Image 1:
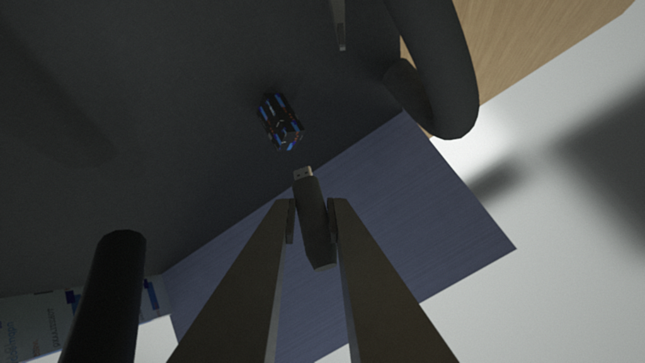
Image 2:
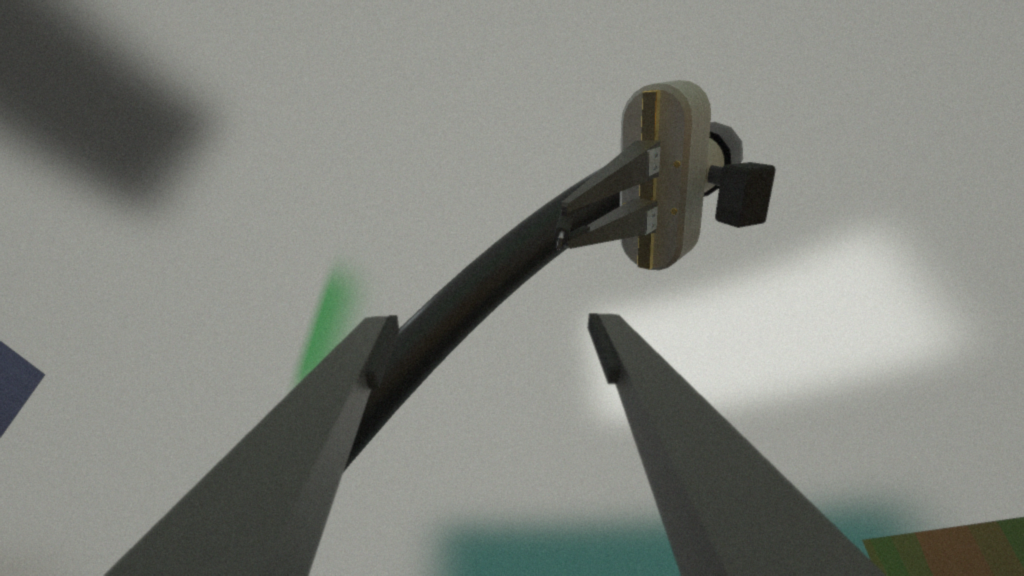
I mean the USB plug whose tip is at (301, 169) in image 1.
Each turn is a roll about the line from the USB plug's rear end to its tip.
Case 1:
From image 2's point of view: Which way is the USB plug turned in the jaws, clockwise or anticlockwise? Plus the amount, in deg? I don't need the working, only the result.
15.9 degrees clockwise
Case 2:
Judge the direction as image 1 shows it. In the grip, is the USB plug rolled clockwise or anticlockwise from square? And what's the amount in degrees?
15.9 degrees anticlockwise
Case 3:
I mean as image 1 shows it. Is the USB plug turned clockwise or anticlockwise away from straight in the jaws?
Anticlockwise
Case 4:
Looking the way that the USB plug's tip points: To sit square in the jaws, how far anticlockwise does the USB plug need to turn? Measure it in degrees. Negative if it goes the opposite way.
-15.9
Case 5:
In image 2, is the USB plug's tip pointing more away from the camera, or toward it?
Toward
